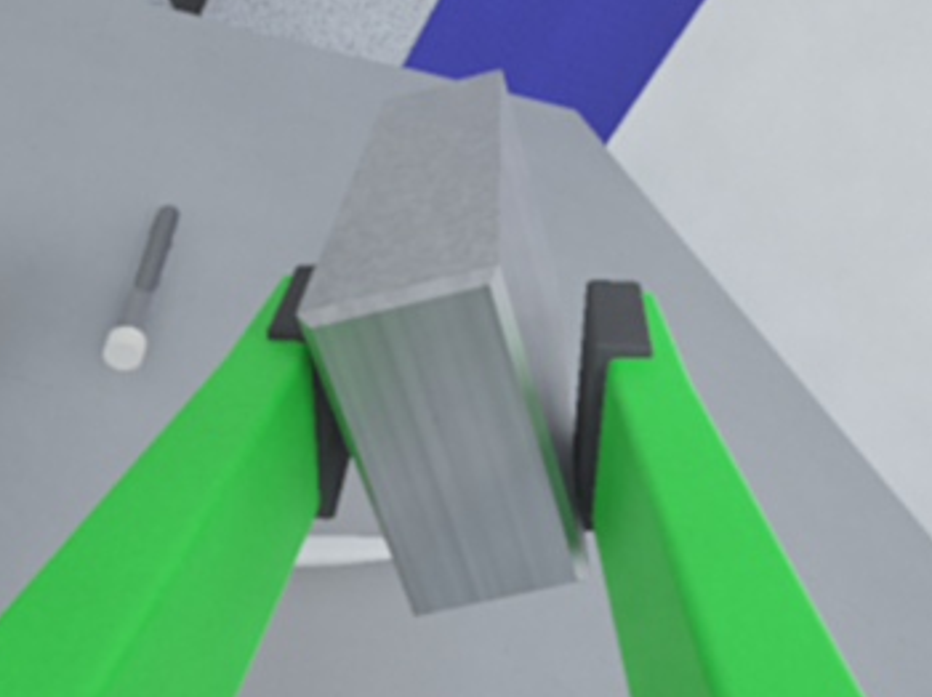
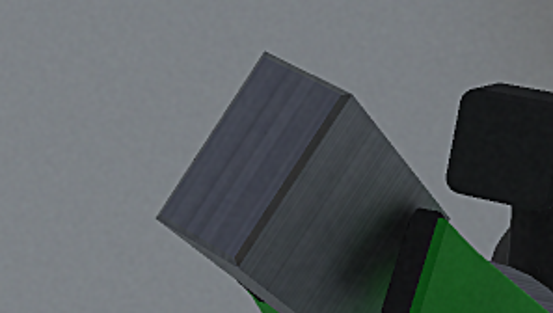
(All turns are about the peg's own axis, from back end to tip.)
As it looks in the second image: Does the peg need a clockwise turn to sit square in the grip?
No
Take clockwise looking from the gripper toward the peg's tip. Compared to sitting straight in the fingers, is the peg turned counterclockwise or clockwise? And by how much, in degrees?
Counterclockwise, 17°
